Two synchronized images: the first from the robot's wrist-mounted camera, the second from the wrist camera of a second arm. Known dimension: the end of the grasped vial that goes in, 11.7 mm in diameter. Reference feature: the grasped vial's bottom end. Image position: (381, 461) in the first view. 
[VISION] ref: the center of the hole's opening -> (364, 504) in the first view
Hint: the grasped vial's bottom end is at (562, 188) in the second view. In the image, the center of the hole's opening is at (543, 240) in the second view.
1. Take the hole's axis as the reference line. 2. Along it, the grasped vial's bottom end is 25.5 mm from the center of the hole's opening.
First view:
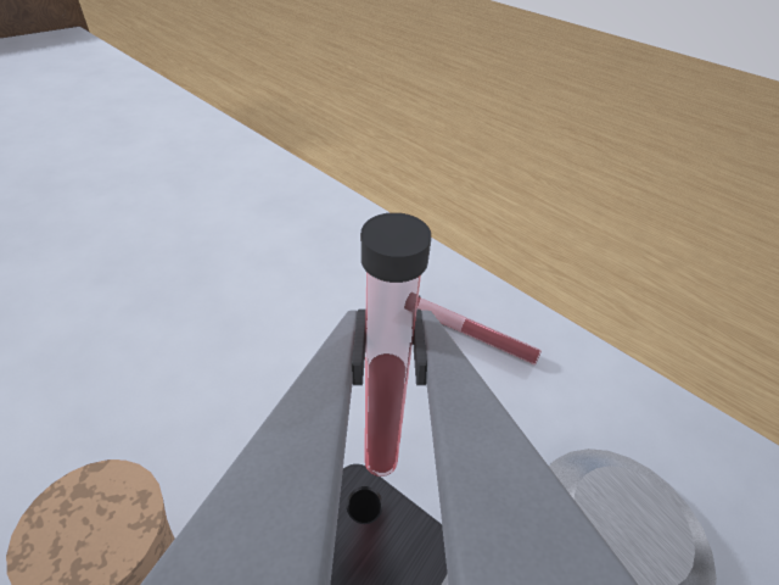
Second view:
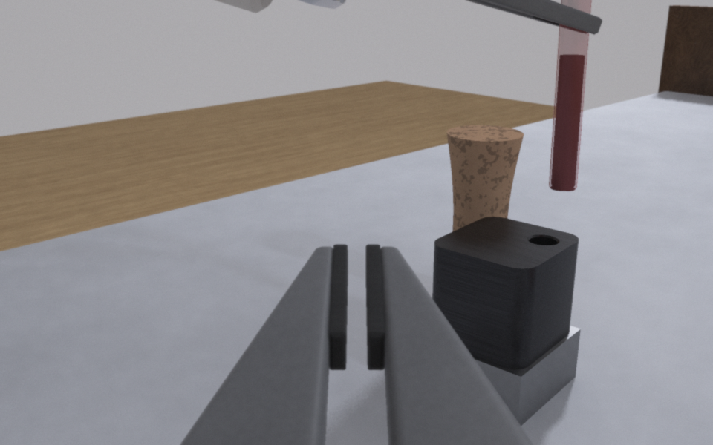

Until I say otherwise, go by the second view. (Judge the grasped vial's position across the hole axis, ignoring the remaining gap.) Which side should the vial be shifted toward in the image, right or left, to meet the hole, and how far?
Left, 6 mm
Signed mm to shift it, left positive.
6 mm
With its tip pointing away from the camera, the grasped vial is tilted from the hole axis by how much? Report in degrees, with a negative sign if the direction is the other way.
-2
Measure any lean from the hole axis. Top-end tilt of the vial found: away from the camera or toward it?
The top end is tilted 2° away from the camera.
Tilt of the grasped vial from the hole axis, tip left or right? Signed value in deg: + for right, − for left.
+1
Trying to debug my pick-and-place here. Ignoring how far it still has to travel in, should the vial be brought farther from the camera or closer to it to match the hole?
Farther
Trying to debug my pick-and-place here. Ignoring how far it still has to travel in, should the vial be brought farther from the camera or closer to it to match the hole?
Farther
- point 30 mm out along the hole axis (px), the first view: (367, 470)
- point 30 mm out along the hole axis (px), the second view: (548, 175)
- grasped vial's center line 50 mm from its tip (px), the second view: (571, 70)
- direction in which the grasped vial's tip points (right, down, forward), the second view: [0.01, 0.96, 0.29]
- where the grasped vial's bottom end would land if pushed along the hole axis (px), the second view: (557, 244)
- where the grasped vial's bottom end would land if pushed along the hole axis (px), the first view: (377, 490)
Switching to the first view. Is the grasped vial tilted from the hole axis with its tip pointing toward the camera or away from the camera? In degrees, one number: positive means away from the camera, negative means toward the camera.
+1
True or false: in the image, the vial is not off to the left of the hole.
True
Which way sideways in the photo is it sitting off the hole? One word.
right
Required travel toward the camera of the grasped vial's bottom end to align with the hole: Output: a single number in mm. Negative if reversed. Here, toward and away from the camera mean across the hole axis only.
+6
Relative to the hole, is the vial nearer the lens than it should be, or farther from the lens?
Farther
